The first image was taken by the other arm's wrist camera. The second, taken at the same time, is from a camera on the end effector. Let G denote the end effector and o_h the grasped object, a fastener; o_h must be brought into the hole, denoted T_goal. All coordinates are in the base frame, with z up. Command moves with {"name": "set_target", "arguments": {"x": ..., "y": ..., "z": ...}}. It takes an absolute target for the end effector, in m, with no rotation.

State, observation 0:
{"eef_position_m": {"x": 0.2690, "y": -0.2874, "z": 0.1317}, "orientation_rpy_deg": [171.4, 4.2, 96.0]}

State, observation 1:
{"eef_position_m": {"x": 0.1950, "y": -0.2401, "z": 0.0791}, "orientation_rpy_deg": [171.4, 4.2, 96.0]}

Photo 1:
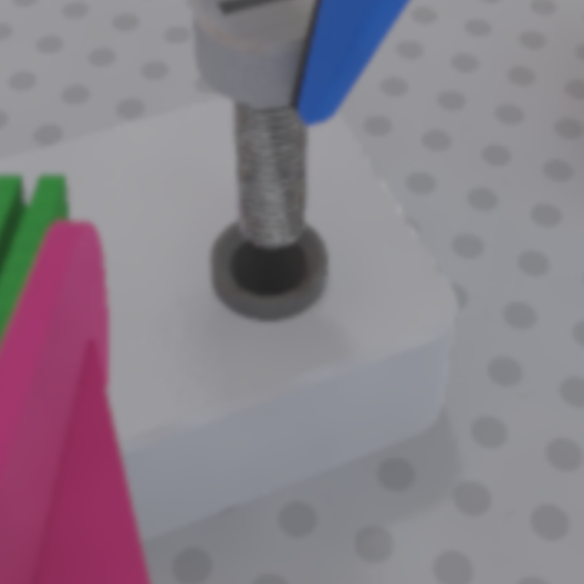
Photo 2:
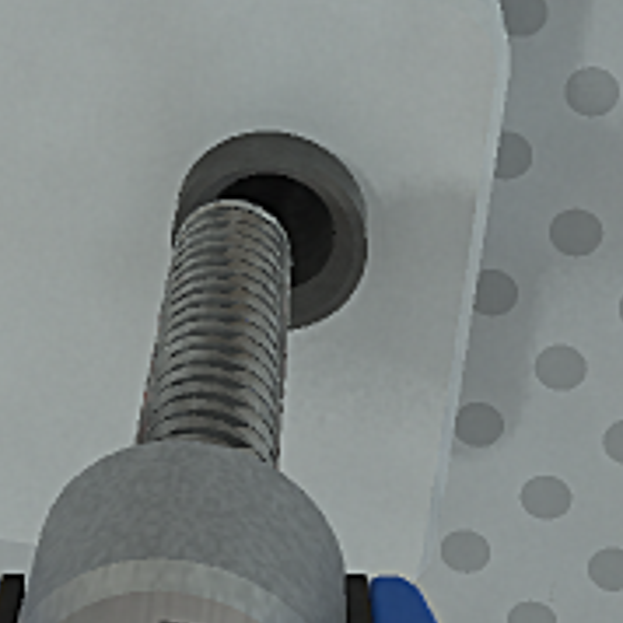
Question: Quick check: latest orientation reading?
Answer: [171.4, 4.2, 96.0]
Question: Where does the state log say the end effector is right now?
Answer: {"x": 0.1950, "y": -0.2401, "z": 0.0791}
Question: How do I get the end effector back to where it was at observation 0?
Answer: {"name": "set_target", "arguments": {"x": 0.2690, "y": -0.2874, "z": 0.1317}}
